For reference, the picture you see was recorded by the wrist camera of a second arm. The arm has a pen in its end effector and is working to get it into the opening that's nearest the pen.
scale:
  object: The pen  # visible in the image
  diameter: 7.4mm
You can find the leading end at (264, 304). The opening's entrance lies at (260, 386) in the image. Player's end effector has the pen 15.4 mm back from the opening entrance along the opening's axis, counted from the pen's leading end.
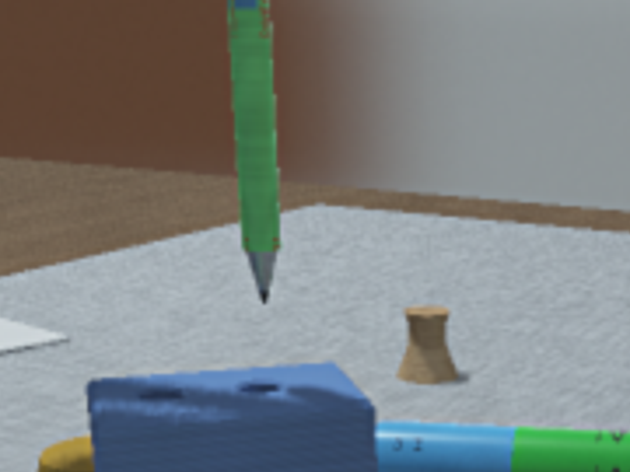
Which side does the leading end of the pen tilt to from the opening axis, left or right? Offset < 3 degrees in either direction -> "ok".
ok
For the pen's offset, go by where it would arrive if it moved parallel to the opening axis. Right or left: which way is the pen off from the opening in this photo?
It's off to the right.
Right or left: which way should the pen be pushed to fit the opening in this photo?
It should be pushed to the left.
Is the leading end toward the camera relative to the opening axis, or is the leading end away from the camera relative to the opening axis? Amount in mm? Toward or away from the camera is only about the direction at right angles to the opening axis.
Can't tell exactly from this view: probably between 1 mm away and 12 mm away. I'd look again from closer, or from another side.
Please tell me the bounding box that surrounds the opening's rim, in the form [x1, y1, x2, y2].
[238, 380, 282, 391]
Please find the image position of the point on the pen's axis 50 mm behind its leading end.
(249, 32)
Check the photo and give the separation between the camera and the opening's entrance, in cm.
27.9 cm
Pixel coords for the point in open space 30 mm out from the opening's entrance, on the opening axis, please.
(252, 232)
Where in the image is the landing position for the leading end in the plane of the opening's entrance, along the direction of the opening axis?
(268, 380)
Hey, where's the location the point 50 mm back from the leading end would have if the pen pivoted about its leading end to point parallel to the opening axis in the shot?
(249, 32)
